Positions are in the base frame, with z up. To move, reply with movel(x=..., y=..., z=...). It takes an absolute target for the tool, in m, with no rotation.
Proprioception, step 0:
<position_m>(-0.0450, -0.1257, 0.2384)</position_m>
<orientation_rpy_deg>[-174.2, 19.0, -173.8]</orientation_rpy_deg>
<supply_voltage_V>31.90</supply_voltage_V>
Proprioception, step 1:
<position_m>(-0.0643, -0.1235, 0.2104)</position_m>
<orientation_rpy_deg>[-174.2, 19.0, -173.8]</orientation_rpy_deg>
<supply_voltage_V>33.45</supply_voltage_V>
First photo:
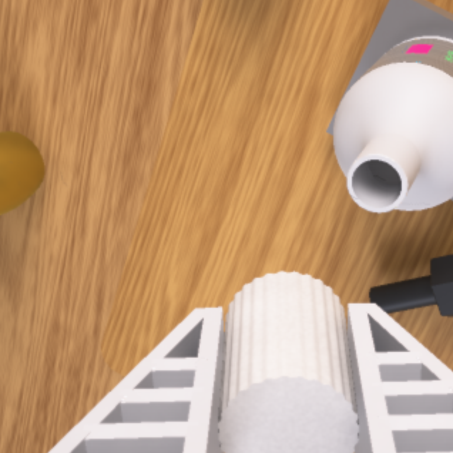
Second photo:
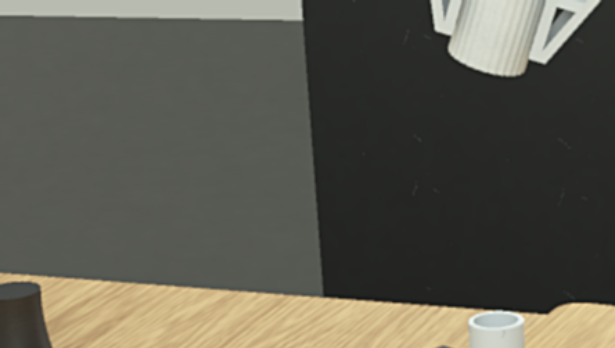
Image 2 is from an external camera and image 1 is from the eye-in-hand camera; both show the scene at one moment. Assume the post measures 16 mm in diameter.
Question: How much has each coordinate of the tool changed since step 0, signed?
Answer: (-0.0193, 0.0022, -0.0280)
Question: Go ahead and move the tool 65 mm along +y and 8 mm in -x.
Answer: movel(x=-0.0723, y=-0.0585, z=0.2104)
